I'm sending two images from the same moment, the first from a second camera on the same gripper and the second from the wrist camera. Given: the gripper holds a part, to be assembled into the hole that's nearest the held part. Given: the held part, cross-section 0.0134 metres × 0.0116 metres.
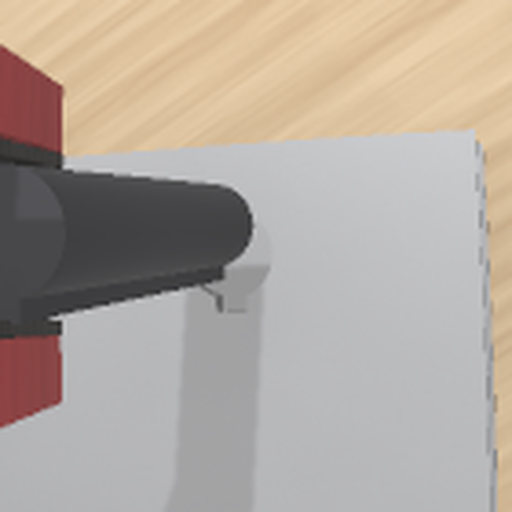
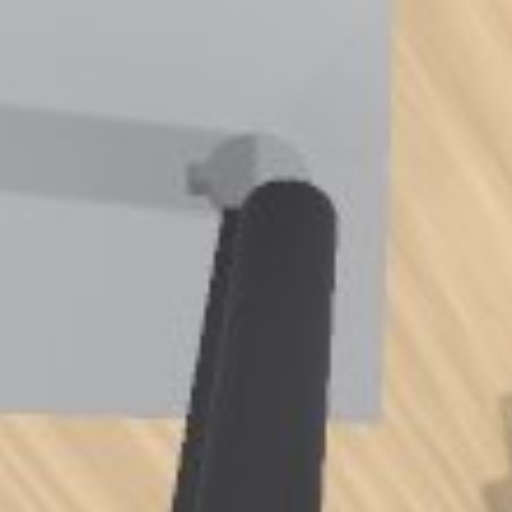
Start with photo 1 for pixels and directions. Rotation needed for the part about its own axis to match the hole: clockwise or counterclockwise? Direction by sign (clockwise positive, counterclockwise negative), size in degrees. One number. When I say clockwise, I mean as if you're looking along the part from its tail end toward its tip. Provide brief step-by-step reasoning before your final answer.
Across its tip, its midline runs from [212, 177] to [213, 273]
Matched to the hole, that would run from [210, 177] to [215, 273]
So it's rolled about 2° clockwise
Final answer: -2
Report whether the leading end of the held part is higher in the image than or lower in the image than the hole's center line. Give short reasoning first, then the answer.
Tip at [213, 225], hole at [228, 254]
Gap along the axis ≈ 9.3 mm
Pushed straight in, it lands at [228, 225]
Its miss has a component of 29.2 px up in the image
Scale that way ≈ 6.84 px/mm
Offset = 29.2 / 6.84 = 4.3 mm
Final answer: higher
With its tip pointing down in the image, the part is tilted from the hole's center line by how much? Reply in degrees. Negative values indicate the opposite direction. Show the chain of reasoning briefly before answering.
Tip at [213, 225]
50 mm back along its center line: [94, 229]
If it were straight, that would be at [94, 229]
The difference has a component of 0.0 px up in the image
At about 9.88 px/mm, that's 0.0 / 9.88 = 0.0 mm
Its tail end leans asin(0.0 / 50) = 0° that way
Final answer: 0
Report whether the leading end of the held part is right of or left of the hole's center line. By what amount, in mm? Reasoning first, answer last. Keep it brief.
Tip at [213, 225], hole at [228, 254]
Gap along the axis ≈ 9.3 mm
Pushed straight in, it lands at [228, 225]
Its miss has a component of 0.5 px left
Scale that way ≈ 6.61 px/mm
Offset = 0.5 / 6.61 = 0.1 mm
Final answer: 0.1 mm left
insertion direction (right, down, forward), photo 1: [0.18, -0.07, 0.98]
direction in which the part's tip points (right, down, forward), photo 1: [0.18, -0.07, 0.98]
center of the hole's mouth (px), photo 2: [257, 181]
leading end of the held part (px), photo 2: [288, 221]
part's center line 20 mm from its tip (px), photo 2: [278, 317]
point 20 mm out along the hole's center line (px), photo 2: [244, 268]
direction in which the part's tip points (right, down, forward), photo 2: [0.05, -0.55, 0.84]
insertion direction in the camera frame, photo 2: [0.05, -0.55, 0.84]
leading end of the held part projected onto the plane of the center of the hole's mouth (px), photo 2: [292, 182]
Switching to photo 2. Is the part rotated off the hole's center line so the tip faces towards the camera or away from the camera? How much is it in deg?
0°
